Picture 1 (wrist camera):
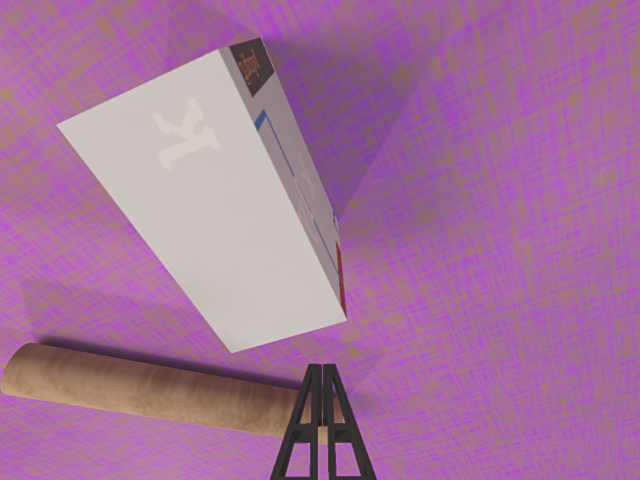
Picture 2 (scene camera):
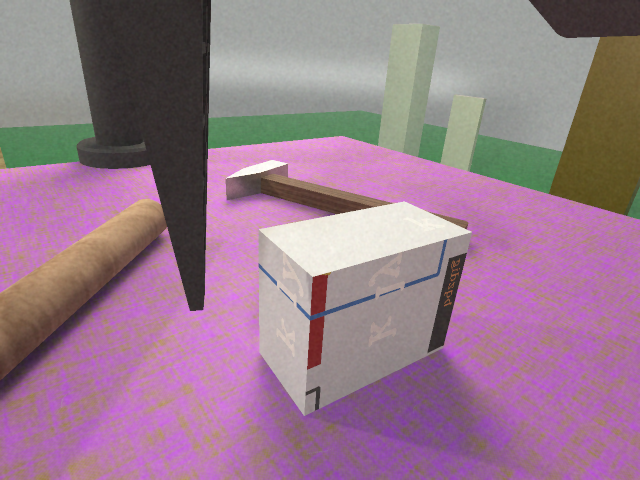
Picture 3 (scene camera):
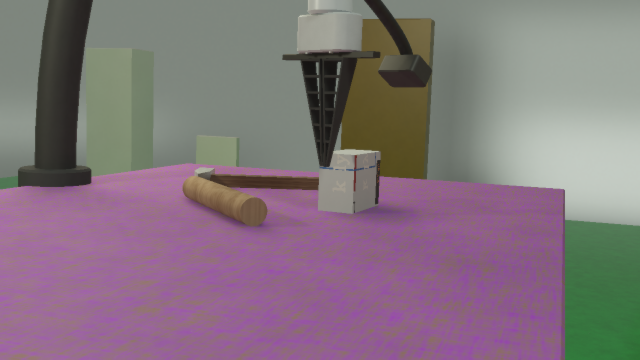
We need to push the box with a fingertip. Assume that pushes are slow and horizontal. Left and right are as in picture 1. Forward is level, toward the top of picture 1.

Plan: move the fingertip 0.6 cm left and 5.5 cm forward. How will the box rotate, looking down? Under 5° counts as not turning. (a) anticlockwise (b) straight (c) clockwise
a

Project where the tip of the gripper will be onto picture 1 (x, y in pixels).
[302, 248]

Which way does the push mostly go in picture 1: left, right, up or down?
up

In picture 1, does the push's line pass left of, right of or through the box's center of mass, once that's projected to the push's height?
Right of it

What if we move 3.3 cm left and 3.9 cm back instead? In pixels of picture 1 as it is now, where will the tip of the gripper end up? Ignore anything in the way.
[247, 424]

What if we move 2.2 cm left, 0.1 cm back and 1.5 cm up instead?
[261, 405]
